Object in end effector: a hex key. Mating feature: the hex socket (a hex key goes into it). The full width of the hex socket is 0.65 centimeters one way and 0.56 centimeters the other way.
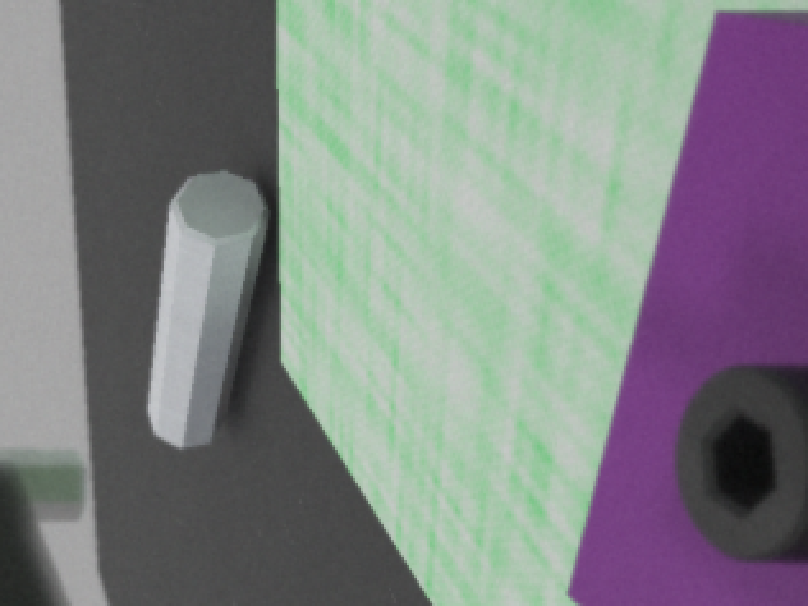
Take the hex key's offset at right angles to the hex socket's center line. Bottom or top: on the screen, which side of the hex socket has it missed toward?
bottom

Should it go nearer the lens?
Yes

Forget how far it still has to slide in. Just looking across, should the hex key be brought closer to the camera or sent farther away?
closer
